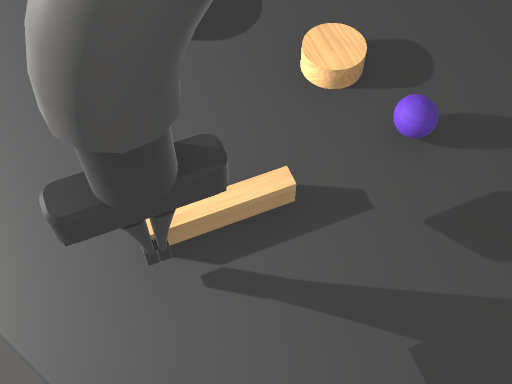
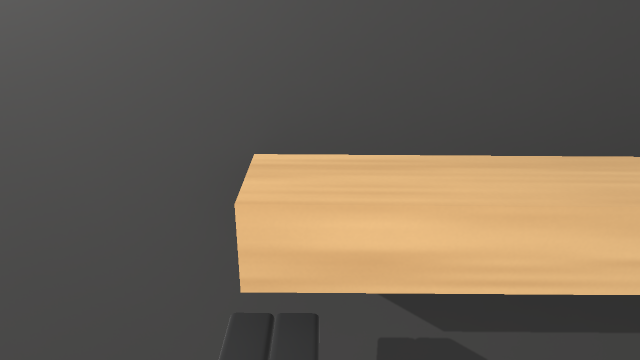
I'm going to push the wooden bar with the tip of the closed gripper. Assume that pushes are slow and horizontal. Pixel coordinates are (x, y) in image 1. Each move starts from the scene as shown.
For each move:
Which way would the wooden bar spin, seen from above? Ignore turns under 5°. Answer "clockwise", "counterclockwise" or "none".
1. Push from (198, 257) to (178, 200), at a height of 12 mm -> clockwise
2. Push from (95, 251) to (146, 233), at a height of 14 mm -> none
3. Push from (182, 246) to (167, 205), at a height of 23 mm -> clockwise
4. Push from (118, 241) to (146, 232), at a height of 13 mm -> none
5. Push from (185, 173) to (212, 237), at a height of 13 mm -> counterclockwise
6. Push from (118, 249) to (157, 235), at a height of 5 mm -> none
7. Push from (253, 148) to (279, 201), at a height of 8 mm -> clockwise
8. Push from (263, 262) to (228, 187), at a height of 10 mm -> counterclockwise
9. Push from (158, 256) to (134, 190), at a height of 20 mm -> clockwise
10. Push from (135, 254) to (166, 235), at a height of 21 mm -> none
